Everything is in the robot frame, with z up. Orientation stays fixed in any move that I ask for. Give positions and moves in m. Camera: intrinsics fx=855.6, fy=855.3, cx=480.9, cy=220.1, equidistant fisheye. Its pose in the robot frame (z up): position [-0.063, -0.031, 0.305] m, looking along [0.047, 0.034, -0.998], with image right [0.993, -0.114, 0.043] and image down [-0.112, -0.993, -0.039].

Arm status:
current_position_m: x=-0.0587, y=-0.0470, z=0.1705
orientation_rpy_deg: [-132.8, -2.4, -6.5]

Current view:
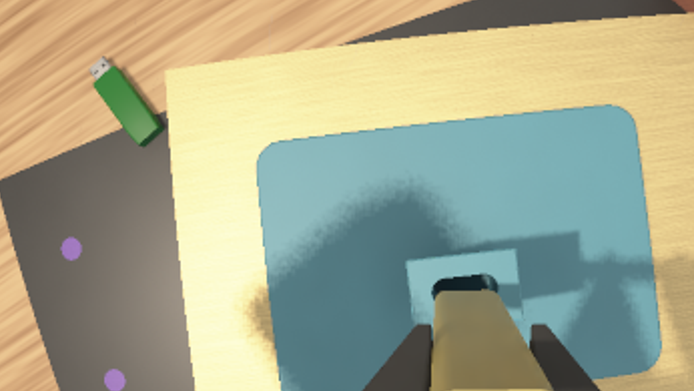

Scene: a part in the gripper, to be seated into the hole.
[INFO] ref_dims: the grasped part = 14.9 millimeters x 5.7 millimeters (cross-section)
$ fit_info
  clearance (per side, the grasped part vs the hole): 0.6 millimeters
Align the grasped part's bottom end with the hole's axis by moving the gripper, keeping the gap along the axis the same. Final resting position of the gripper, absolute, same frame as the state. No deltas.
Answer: x=-0.0587, y=-0.0447, z=0.1705
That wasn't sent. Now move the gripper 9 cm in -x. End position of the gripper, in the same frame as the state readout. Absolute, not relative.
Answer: x=-0.1487, y=-0.0470, z=0.1705
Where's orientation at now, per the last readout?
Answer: [-132.8, -2.4, -6.5]
